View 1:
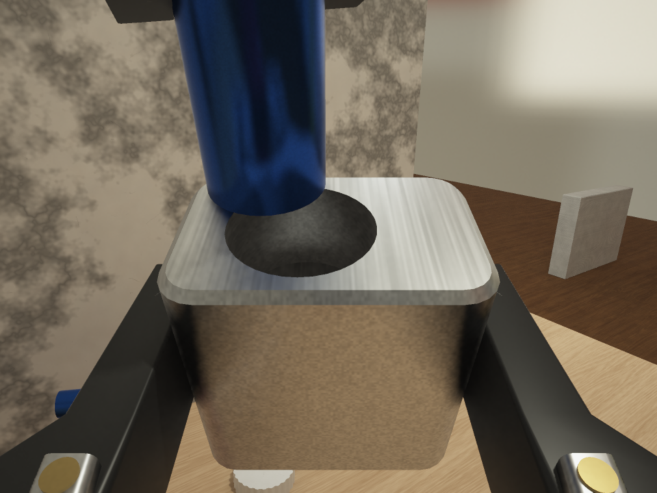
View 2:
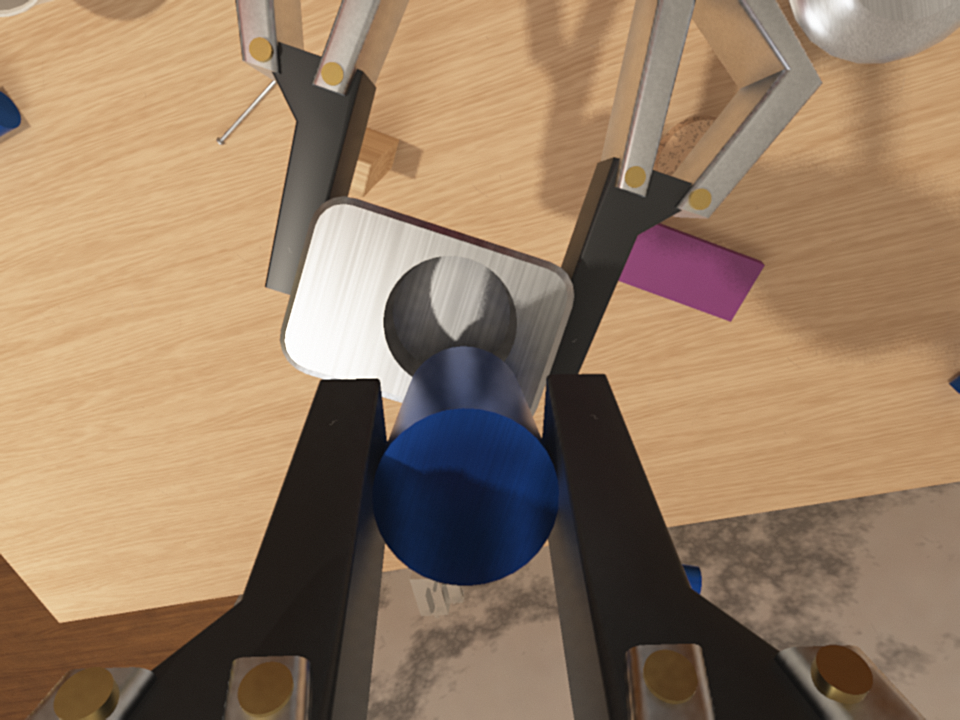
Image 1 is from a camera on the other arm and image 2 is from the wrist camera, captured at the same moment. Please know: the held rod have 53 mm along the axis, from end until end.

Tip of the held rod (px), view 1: [267, 182]
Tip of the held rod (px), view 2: [464, 404]
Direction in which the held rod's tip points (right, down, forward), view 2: [-0.03, -0.17, 0.99]

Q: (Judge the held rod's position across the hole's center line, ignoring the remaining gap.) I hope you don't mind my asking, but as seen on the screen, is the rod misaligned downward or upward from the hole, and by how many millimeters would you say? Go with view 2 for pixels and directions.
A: Downward, 16.9 mm

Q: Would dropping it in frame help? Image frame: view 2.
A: No
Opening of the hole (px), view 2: [450, 323]
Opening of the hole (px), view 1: [301, 226]
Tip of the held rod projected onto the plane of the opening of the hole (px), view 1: [267, 183]
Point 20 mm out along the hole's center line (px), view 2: [448, 336]
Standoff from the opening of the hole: 0.2 mm
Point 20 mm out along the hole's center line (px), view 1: [296, 121]

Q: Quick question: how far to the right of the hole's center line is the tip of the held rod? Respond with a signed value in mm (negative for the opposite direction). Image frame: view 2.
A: 2.8

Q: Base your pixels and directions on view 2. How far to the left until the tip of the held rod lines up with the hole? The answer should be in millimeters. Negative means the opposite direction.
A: 2.8
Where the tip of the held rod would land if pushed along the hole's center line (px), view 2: [464, 403]

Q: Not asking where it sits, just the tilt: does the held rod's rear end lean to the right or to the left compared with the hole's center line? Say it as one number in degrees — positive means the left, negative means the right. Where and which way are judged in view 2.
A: 0
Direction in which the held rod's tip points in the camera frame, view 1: [0.00, 0.78, 0.62]
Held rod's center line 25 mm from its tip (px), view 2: [464, 438]
